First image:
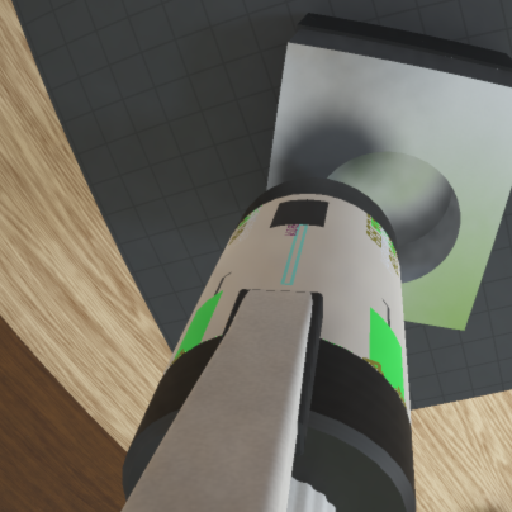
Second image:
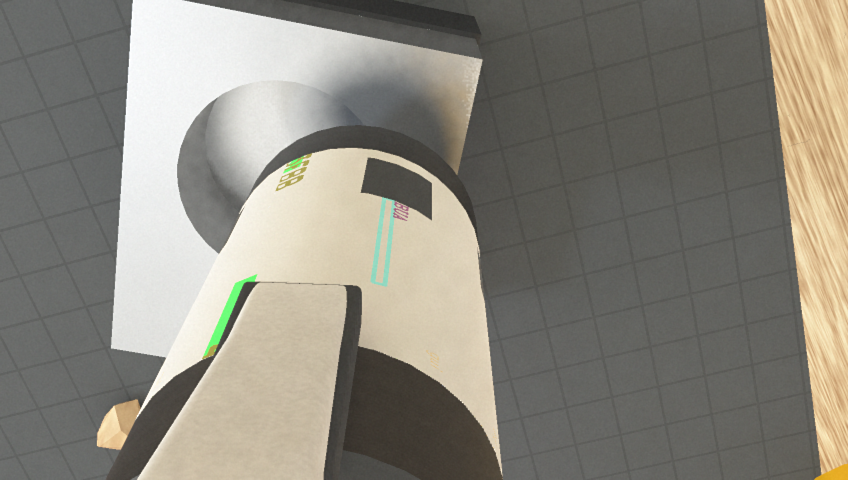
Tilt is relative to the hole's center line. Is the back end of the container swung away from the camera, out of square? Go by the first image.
No
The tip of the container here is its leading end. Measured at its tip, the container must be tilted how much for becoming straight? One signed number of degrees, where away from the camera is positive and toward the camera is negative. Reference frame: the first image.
-3.8°
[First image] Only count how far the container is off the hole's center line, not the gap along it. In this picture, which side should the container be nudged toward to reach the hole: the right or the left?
It should be nudged toward the right.
